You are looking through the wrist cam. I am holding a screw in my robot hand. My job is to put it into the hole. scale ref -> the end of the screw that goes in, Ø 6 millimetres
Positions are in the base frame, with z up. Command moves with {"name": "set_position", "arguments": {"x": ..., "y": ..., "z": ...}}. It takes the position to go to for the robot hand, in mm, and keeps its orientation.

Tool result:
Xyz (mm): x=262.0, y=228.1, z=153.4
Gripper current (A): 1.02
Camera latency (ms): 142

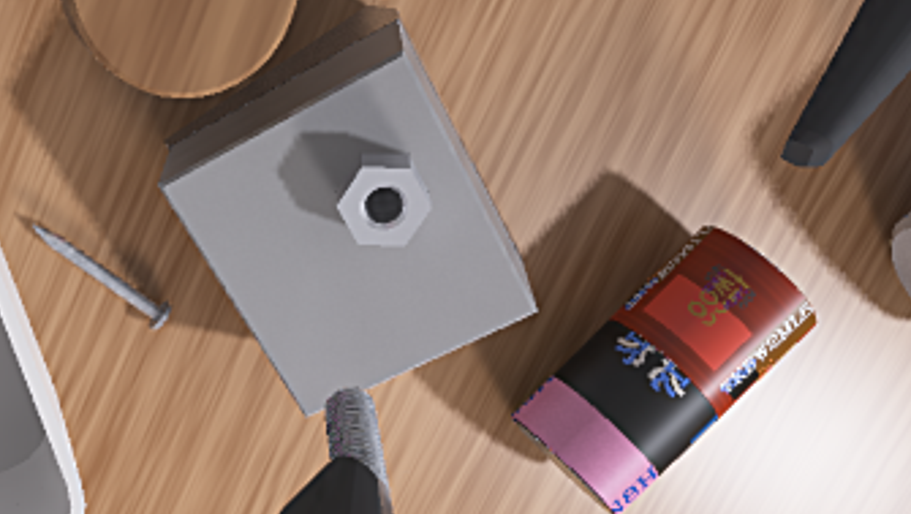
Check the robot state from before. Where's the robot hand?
x=262.0, y=228.1, z=153.4
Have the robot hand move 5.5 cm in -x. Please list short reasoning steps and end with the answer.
Now at x=262.0, y=228.1, z=153.4
Move by x=-55.0, y=0.0, z=0.0
x: 262.0 - 55.0 = 207.0
y: 228.1 + 0.0 = 228.1
z: 153.4 + 0.0 = 153.4
Final answer: {"name": "set_position", "arguments": {"x": 207.0, "y": 228.1, "z": 153.4}}
